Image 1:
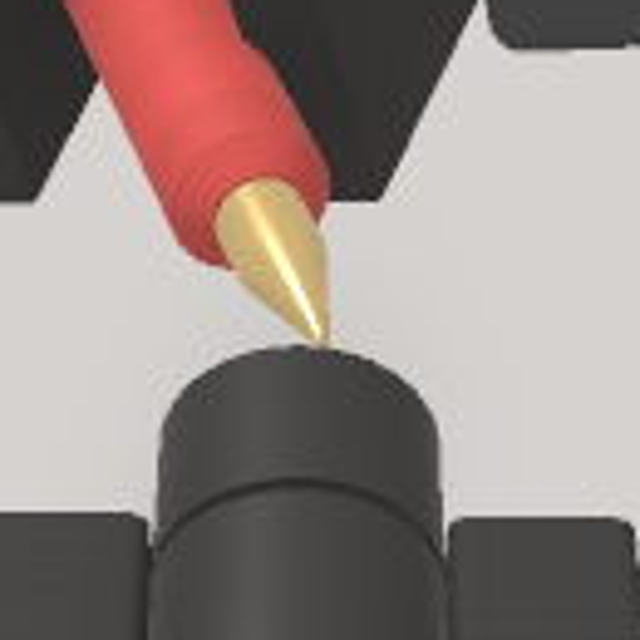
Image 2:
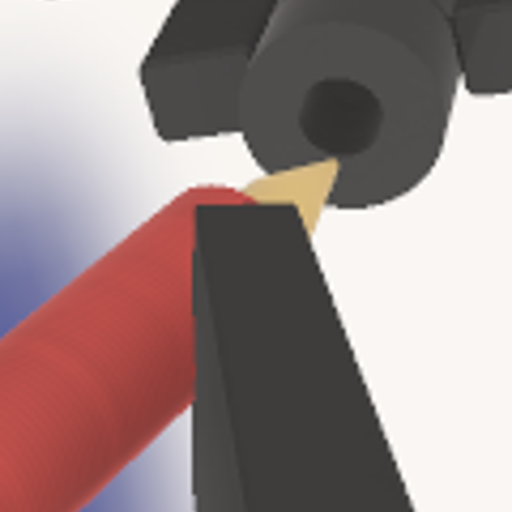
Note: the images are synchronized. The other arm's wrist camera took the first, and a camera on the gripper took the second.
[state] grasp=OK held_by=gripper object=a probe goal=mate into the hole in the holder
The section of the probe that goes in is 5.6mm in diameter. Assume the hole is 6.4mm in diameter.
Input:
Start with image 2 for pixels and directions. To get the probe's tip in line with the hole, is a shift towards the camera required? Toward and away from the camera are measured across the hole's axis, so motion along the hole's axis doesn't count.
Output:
no

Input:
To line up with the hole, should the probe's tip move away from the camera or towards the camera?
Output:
away

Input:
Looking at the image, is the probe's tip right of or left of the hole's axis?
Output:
right

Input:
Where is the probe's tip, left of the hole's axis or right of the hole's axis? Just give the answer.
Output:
right

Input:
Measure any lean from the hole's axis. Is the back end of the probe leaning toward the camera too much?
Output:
No

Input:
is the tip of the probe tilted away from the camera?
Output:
no

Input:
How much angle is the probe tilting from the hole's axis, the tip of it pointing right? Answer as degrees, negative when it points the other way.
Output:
17

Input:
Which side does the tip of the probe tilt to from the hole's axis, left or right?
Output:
right
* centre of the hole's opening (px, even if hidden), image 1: [299, 450]
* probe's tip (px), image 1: [322, 341]
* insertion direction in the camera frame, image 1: [0.00, 0.66, -0.75]
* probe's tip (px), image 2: [333, 165]
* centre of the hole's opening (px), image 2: [340, 117]
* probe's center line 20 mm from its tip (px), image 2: [189, 291]
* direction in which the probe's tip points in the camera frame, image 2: [0.59, -0.35, 0.72]
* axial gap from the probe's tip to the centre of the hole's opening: 10.0 mm
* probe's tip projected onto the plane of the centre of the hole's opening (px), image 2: [354, 103]
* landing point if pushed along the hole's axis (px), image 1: [322, 462]

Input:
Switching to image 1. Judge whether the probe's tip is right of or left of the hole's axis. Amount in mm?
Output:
1.2 mm right

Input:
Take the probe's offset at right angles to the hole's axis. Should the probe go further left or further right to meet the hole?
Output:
left
